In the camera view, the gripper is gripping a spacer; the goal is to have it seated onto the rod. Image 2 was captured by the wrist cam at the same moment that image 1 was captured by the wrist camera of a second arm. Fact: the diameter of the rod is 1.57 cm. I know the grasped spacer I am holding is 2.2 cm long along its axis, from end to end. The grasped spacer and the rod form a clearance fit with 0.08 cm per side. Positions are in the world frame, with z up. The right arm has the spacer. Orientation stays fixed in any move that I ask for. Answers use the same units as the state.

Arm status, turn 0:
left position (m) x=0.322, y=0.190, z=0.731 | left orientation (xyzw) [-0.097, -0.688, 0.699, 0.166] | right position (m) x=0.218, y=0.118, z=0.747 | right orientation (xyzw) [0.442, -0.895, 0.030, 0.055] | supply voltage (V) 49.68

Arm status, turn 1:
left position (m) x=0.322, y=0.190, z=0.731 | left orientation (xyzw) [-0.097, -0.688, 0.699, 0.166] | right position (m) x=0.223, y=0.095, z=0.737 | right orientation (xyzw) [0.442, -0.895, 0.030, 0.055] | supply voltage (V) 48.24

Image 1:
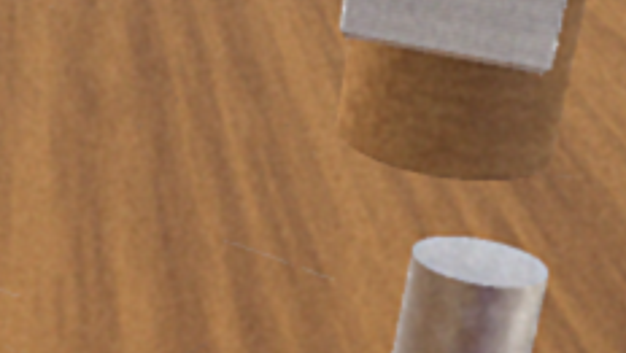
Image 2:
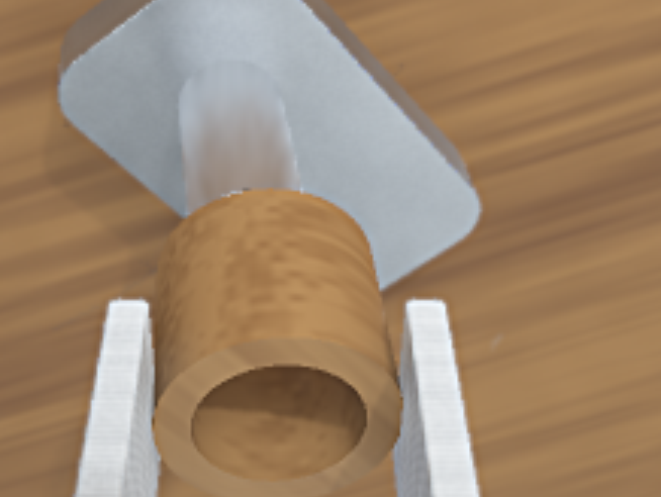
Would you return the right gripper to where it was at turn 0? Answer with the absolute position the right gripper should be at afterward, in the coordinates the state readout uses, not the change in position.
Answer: x=0.218, y=0.118, z=0.747

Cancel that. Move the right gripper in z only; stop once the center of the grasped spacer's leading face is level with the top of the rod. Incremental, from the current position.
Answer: x=0.000, y=0.000, z=-0.013

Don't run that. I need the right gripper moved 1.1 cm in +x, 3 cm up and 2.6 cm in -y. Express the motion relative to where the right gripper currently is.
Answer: x=0.011, y=-0.026, z=0.030
